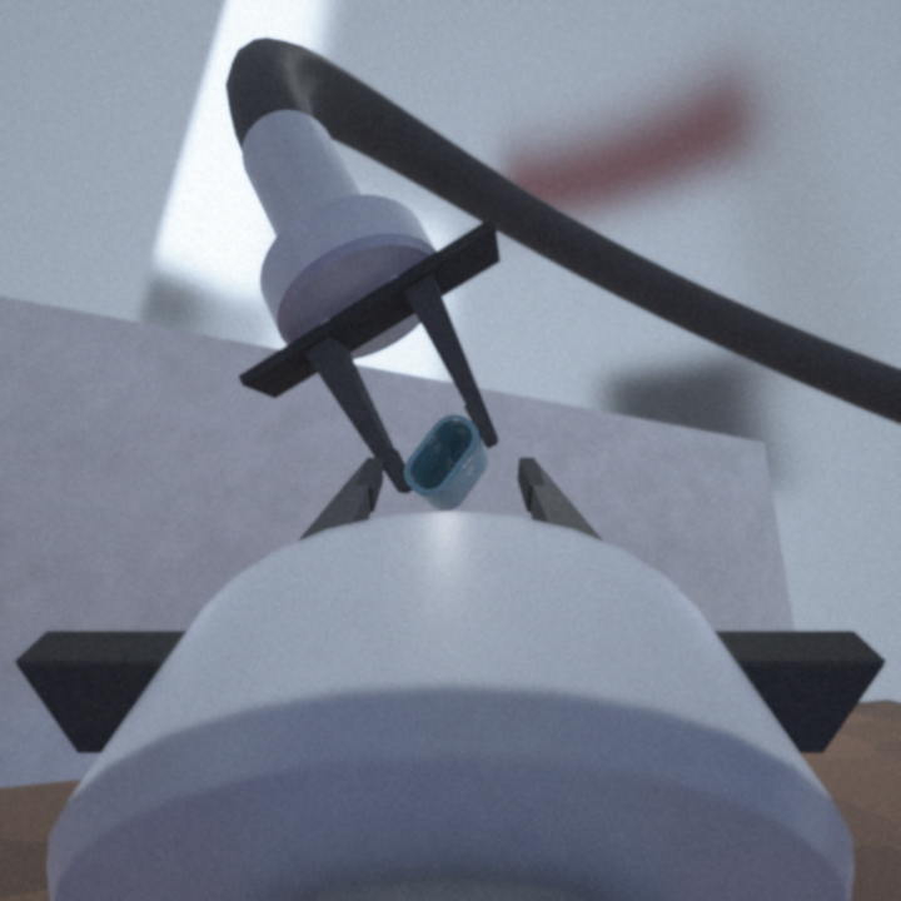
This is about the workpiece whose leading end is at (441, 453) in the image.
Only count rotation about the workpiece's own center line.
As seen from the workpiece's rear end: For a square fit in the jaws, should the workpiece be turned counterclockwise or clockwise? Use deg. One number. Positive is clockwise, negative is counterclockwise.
-28.1

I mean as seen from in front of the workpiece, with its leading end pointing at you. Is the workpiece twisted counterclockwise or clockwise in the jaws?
Counterclockwise
